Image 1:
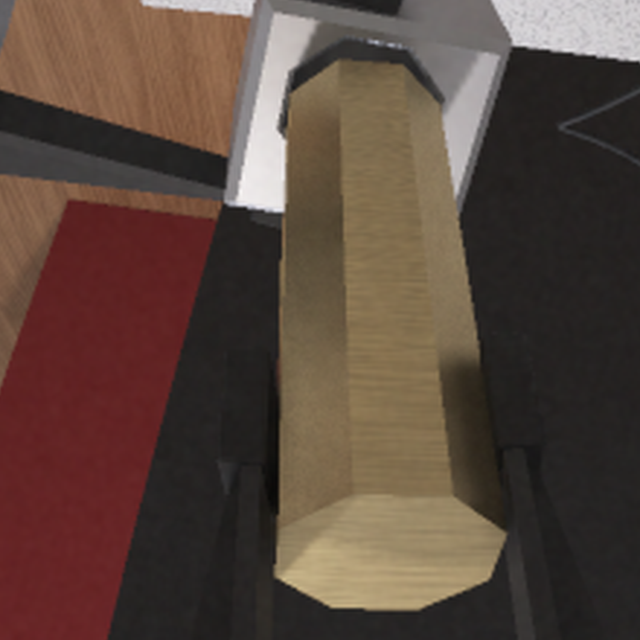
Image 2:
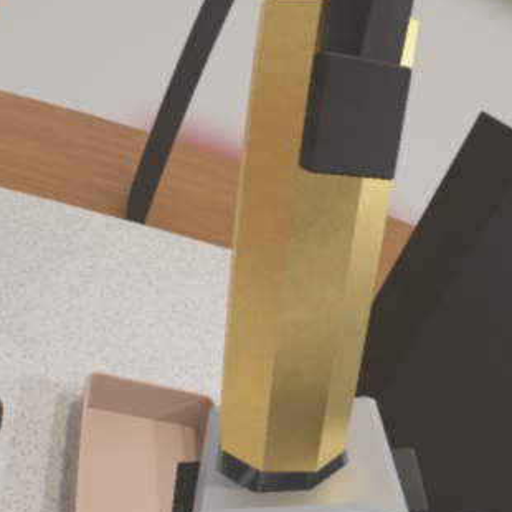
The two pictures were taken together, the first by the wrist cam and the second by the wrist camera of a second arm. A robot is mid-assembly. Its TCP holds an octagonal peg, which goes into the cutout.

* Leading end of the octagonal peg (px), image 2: (280, 435)
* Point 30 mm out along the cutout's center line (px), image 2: (272, 325)
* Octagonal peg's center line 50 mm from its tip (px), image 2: (310, 204)
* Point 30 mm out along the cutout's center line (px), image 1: (372, 198)
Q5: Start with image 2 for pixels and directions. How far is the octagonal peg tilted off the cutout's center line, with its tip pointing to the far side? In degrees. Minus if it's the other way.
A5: 0
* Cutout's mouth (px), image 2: (281, 451)
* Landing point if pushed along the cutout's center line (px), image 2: (281, 451)
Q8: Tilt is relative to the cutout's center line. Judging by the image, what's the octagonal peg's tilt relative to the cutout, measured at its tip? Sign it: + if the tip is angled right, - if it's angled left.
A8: -9°
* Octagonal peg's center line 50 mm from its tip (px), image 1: (374, 333)
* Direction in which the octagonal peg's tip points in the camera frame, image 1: [-0.07, -0.62, 0.78]
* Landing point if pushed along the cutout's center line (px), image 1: (360, 114)
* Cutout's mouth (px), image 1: (360, 113)
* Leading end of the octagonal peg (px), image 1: (362, 124)
